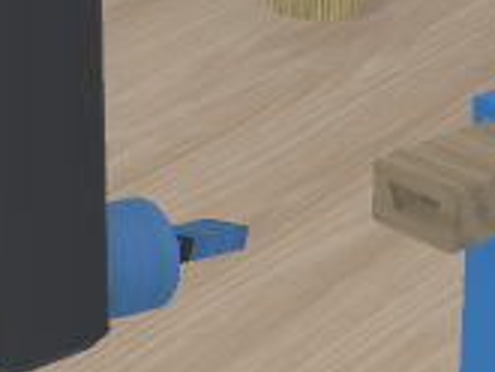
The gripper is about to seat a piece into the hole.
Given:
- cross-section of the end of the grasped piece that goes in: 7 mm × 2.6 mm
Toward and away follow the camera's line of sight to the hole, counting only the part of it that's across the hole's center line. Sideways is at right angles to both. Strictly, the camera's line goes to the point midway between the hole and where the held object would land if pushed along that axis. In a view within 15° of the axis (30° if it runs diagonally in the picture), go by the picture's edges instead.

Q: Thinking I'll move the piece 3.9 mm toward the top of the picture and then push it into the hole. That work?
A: Not yet. That move goes the wrong way. Tilt the piece's tail end 6° toward the bottom of the picture, pivoting on its leading end. Roll it 12° clockwise, as seen from its tail end. Shift the piece 3.9 mm toward the bottom of the picture. Then guide it straight in.
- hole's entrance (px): [413, 205]
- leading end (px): [230, 234]
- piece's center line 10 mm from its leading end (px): [156, 250]
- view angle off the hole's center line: 47°
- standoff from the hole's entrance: 26.8 mm
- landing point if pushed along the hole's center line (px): [401, 173]
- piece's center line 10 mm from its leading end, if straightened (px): [159, 259]
